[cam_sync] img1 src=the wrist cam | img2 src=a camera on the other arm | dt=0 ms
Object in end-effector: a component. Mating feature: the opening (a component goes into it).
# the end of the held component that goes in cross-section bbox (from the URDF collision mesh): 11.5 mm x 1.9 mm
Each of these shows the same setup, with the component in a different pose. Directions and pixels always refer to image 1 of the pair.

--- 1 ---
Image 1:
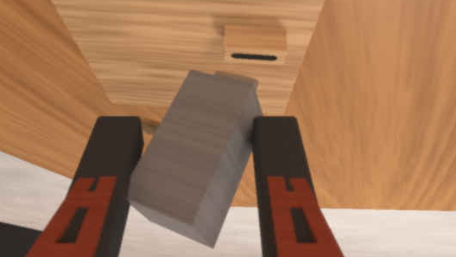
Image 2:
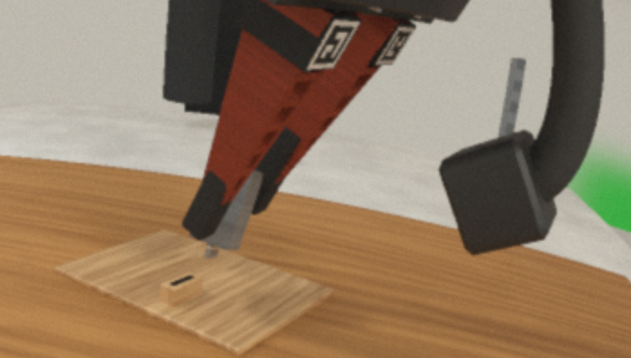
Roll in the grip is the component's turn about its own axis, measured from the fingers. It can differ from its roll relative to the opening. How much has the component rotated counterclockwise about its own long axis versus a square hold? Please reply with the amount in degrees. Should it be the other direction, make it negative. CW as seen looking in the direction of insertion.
15
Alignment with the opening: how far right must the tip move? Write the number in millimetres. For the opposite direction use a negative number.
4.0
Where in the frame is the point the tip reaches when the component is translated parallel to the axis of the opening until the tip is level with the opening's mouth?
(239, 38)
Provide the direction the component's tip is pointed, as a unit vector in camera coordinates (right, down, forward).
[0.39, -0.75, 0.53]

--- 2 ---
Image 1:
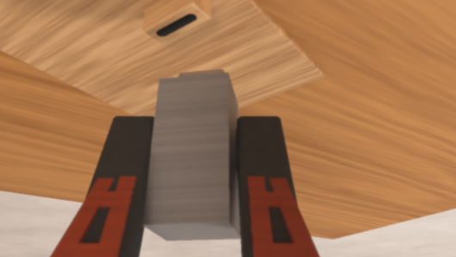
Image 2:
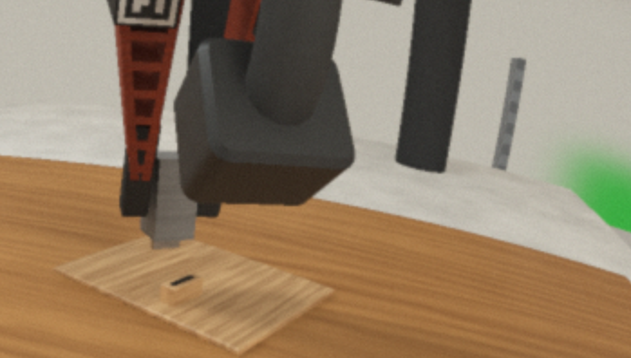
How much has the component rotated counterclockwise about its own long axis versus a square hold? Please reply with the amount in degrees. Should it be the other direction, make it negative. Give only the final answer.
10
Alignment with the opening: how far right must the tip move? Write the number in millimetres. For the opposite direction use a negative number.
-6.6
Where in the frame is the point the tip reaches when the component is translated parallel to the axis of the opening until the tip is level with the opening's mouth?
(201, 34)
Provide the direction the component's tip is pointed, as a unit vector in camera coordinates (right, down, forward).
[0.01, -0.81, 0.59]

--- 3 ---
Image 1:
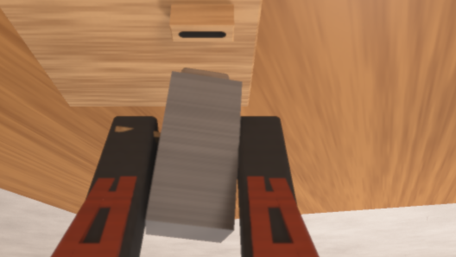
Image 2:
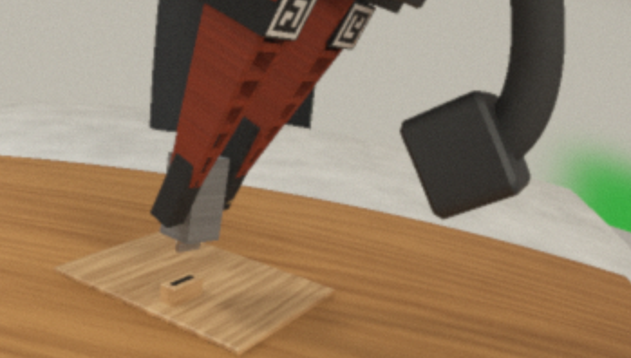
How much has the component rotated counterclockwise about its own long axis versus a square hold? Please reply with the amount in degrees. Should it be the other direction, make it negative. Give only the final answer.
-9
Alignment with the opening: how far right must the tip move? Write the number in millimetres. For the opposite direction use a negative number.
-1.1
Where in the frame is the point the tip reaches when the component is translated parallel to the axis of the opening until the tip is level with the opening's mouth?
(206, 28)
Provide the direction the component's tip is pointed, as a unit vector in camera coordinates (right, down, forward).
[0.08, -0.82, 0.57]

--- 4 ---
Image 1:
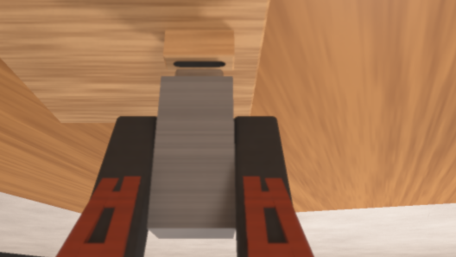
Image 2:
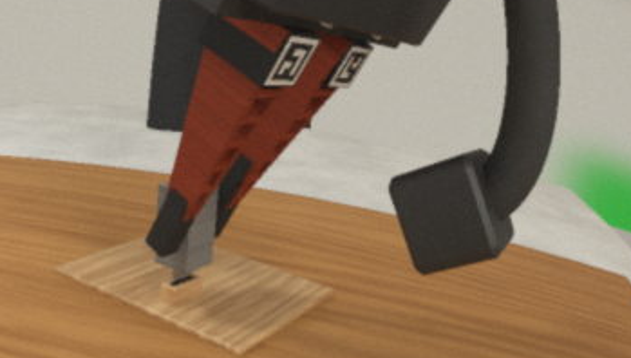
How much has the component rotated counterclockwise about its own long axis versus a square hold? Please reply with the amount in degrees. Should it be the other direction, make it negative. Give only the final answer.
0
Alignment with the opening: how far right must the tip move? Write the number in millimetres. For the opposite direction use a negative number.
0.0
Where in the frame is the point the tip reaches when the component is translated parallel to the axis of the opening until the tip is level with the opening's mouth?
(199, 64)
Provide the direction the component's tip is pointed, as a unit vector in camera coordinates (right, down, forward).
[0.00, -0.85, 0.53]

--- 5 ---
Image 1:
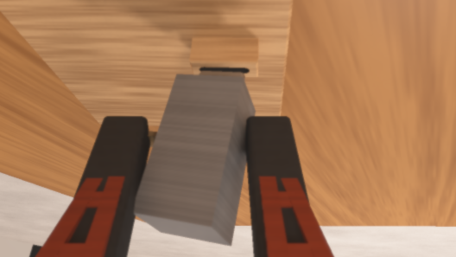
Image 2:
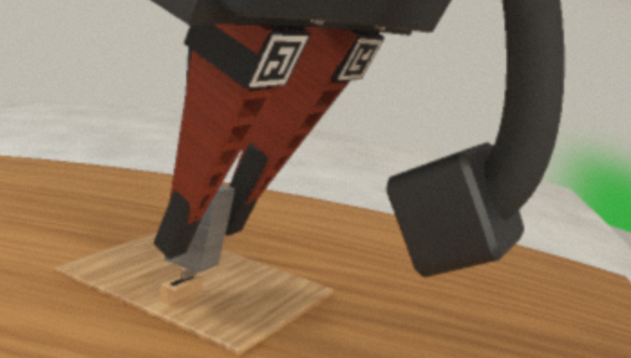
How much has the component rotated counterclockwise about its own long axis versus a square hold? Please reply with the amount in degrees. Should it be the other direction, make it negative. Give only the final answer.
15
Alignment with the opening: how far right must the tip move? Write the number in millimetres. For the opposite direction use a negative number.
0.4
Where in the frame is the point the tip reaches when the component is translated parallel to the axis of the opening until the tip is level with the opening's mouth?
(223, 64)
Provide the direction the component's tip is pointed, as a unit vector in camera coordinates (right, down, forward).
[0.21, -0.80, 0.57]

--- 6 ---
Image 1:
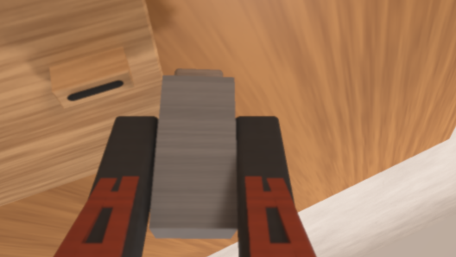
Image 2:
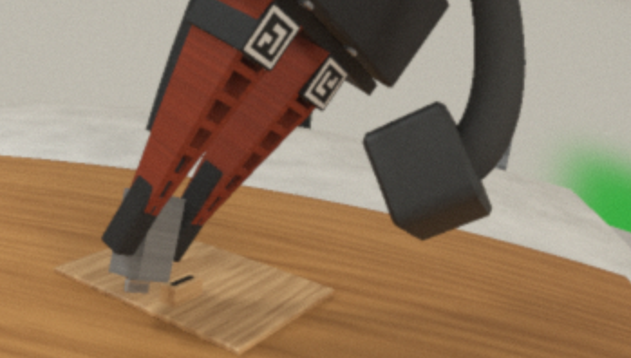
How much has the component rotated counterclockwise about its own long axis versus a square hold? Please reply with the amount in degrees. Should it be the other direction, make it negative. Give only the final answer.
-4
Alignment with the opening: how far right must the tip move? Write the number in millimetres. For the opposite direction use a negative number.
-23.5
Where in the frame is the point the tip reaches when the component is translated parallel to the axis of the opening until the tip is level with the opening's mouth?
(196, 64)
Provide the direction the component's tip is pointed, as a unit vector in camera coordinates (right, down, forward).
[0.00, -0.85, 0.53]
